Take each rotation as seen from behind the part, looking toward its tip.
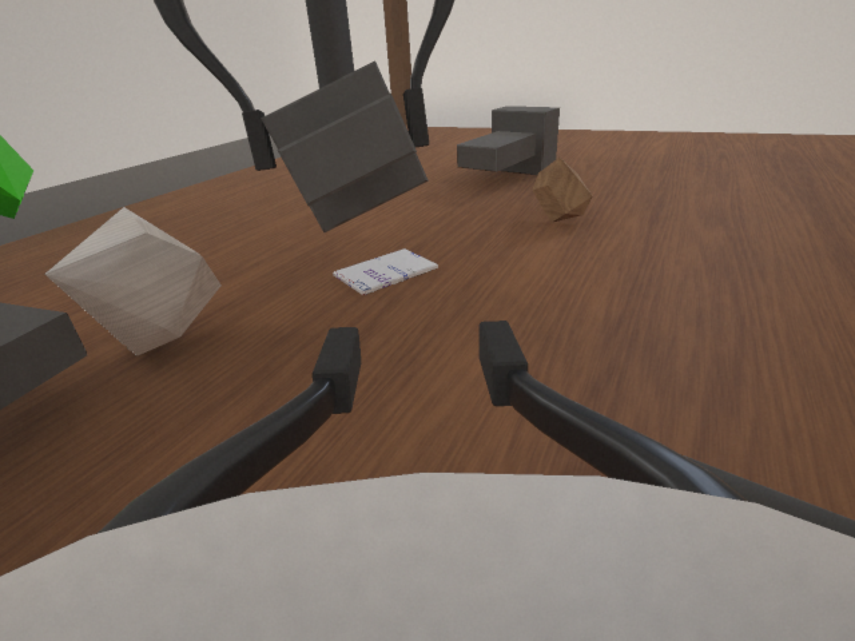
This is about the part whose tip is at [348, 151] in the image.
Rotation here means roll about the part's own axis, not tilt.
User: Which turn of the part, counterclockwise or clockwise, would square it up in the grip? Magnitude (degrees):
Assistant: Counterclockwise, 17 deg
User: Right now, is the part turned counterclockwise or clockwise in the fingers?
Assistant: Clockwise
